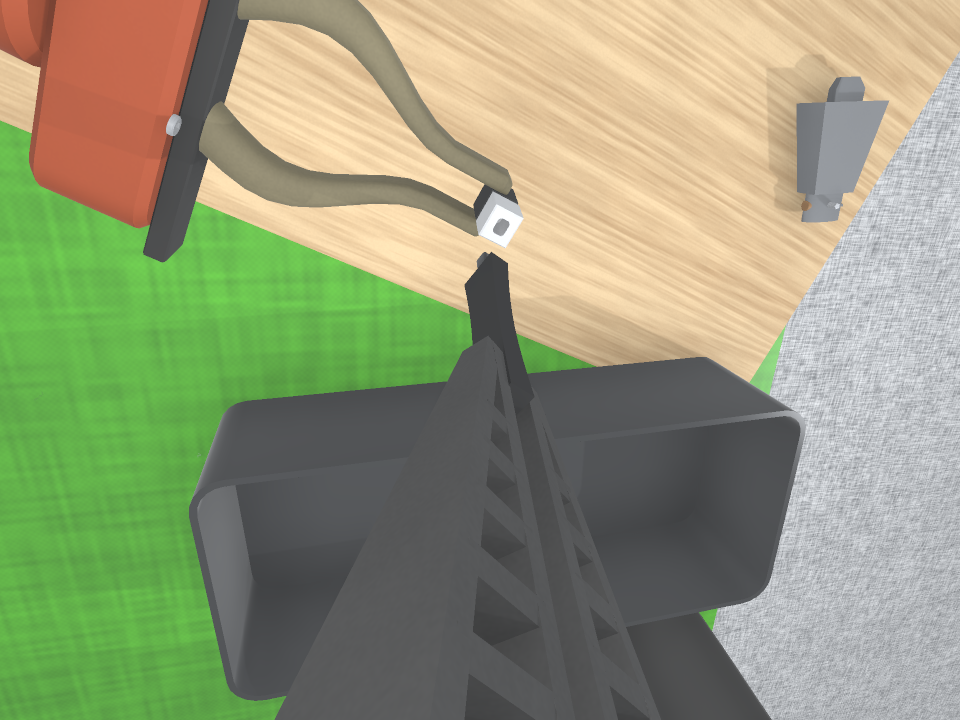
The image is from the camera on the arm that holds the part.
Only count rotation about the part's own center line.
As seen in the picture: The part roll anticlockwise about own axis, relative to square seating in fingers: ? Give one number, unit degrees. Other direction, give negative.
16.8
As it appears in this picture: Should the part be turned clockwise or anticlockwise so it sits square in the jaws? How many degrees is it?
clockwise, 16.8°
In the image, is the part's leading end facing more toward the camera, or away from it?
away
